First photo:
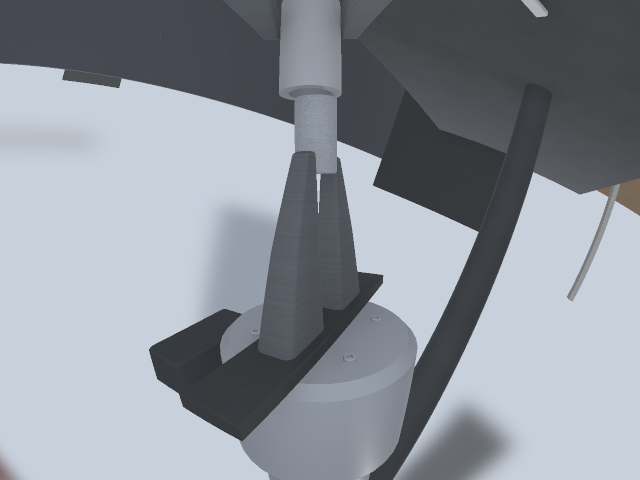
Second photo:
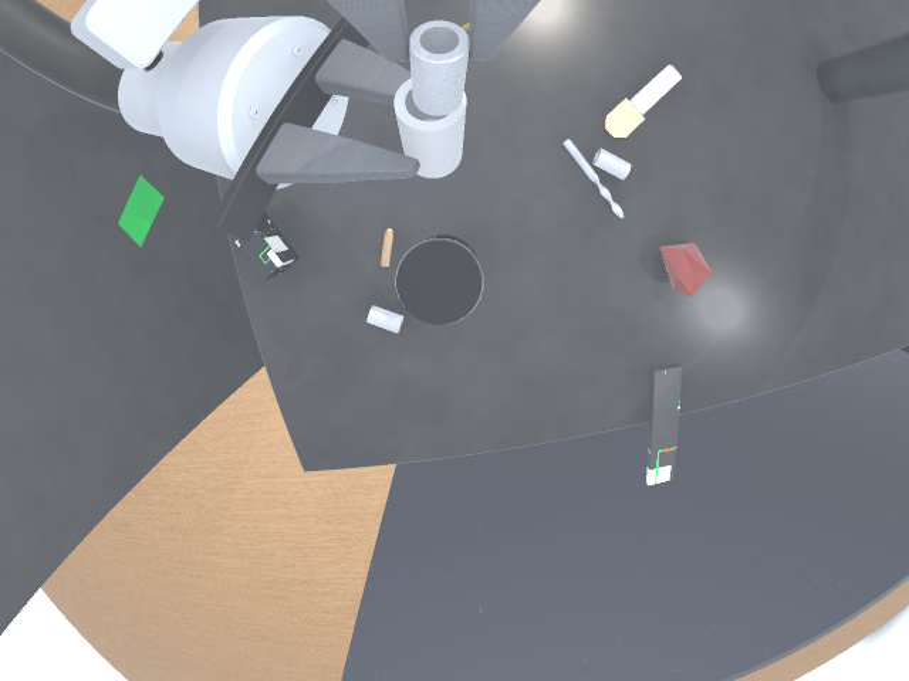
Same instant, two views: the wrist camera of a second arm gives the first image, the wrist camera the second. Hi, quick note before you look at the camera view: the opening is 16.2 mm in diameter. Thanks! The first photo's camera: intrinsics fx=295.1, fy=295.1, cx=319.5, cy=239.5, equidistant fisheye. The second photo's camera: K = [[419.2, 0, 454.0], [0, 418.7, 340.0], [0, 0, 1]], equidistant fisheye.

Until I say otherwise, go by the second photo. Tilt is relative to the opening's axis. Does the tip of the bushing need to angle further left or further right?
Further right

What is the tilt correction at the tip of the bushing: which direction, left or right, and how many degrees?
Right, 2°

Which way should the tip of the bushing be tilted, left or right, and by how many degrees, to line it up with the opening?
Right, 2 degrees

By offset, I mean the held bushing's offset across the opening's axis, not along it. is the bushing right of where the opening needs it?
yes

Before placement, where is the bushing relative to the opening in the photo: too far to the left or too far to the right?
It's too far to the right.

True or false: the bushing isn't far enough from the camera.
False

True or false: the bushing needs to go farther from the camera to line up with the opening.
False
